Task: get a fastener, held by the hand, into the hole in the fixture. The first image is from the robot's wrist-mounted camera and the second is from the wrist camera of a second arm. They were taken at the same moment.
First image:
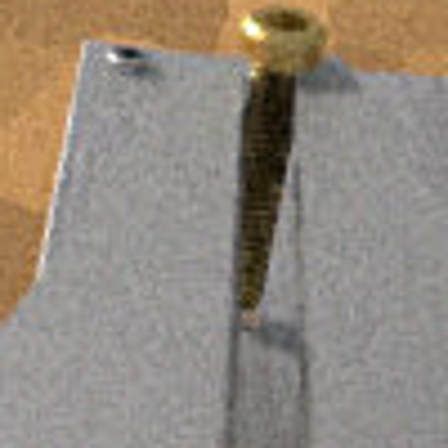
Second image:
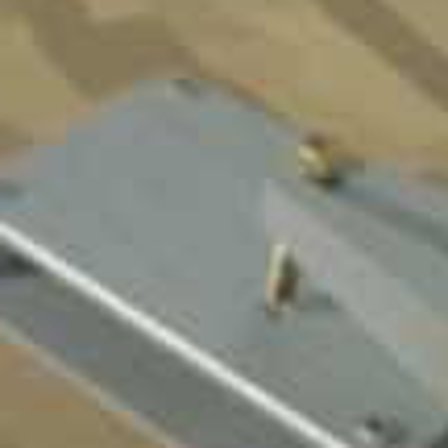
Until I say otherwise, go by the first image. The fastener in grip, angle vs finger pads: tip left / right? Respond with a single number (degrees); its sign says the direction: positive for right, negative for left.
-8
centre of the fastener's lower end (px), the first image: (237, 296)
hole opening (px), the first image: (234, 315)
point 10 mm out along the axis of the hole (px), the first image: (252, 220)
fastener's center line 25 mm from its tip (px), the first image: (284, 38)
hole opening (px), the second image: (276, 308)
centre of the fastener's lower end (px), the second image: (279, 297)
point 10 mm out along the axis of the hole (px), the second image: (289, 252)
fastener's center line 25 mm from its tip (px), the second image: (318, 153)
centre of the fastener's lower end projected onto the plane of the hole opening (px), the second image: (276, 308)
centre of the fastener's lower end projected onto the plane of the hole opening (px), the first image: (234, 315)
